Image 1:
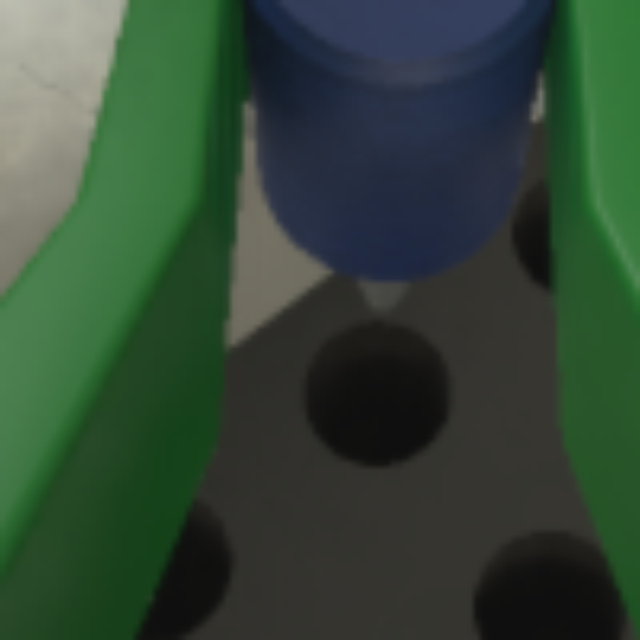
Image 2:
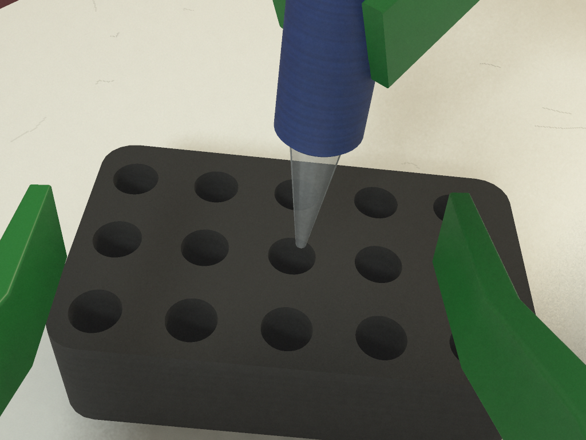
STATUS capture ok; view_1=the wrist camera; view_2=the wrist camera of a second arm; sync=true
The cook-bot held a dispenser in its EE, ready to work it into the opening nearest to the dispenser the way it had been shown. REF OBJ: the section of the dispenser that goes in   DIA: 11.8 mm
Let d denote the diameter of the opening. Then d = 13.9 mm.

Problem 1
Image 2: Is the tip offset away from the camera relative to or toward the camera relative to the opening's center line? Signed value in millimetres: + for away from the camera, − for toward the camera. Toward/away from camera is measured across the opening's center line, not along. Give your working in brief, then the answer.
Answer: Image 2: tip at (300, 244), opening at (286, 328)
Image 1: tip at (382, 297), opening at (377, 392)
Let g be the gap along the axis, d the offset away from image 2's camera, and s the offset to the right in image 2
s ≈ 0.6 mm
In image 2 it looks 19.4 mm out along the axis: 0.56 g + 0.83 d = 19.4
In image 1 it looks 7.5 mm out along the axis: 0.28 g - 0.79 d - 0.54 s = 7.5
Solving: g = 32.3 mm, d = 1.6 mm
So: +1.6
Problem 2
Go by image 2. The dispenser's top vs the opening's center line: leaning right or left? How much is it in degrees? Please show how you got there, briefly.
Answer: Tip at (300, 244)
50 mm back along its center line: (330, 54)
If it were straight, that would be at (327, 59)
The difference has a component of 2.5 px right
At about 5.62 px/mm, that's 2.5 / 5.62 = 0.4 mm
Its top leans asin(0.4 / 50) = 0° that way
So: 0°
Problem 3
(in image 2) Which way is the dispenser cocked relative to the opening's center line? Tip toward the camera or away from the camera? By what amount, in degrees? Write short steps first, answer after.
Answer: If it were straight, the dispenser would be seen about 41° from end-on
It's seen about 43° from end-on
Its top leans 43 - 41 = 2° away from the camera, so its tip points toward the camera
So: toward, 2°
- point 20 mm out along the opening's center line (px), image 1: (377, 326)
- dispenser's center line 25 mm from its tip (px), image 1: (387, 195)
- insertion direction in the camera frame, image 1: [-0.06, 0.46, 0.89]
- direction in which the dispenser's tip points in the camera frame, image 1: [-0.07, 0.42, 0.90]
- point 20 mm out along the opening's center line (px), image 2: (293, 282)
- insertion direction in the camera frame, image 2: [-0.08, 0.68, 0.73]
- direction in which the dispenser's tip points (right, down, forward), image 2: [-0.10, 0.71, 0.70]
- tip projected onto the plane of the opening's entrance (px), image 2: (289, 324)
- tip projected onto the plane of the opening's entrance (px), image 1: (381, 409)
